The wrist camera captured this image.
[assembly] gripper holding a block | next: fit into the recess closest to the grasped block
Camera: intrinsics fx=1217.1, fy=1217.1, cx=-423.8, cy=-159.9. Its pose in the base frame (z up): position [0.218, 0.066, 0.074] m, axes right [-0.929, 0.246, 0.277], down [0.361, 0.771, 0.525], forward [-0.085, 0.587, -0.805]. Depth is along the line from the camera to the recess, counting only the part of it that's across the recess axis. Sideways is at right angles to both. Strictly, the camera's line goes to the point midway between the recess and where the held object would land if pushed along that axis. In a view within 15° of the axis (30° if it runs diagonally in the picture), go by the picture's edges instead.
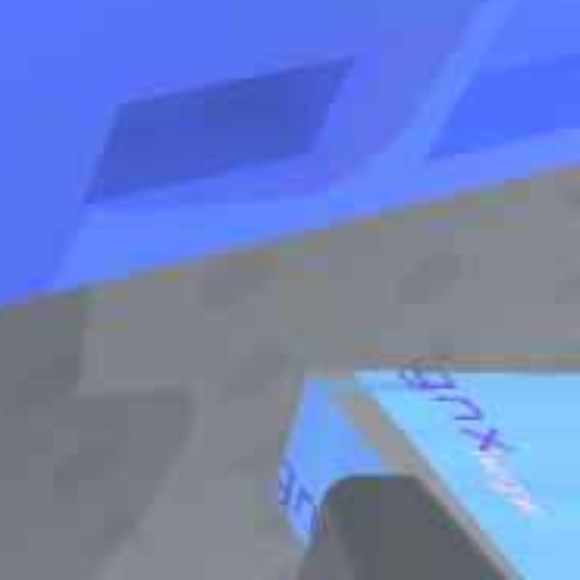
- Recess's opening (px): (226, 137)
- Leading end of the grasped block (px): (450, 434)
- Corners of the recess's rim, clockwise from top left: (126, 109), (366, 59), (314, 160), (86, 213)
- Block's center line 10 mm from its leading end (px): (559, 560)
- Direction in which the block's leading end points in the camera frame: [-0.01, -0.33, 0.94]
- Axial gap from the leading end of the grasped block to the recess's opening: 24.5 mm
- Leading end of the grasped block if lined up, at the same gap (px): (478, 393)
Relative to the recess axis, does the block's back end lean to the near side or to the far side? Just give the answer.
Near side
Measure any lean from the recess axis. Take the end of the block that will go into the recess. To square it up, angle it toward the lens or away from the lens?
Toward the lens
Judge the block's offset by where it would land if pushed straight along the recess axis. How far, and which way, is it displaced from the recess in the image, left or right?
3.3 mm left
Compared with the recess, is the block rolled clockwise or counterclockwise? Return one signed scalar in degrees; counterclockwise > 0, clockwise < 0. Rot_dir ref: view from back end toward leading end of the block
-2
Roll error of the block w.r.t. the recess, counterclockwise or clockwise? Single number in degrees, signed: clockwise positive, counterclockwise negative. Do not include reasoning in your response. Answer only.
2
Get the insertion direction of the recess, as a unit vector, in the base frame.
[0.00, 0.00, -1.00]
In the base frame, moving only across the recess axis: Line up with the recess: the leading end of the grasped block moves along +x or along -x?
-x
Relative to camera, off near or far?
Far
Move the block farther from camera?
No
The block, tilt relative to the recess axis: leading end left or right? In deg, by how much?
2° right
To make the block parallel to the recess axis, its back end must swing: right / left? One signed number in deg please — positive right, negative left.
2
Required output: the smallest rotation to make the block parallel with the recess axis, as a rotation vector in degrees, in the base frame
[-17, -11, 0]
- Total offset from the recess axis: 4.9 mm
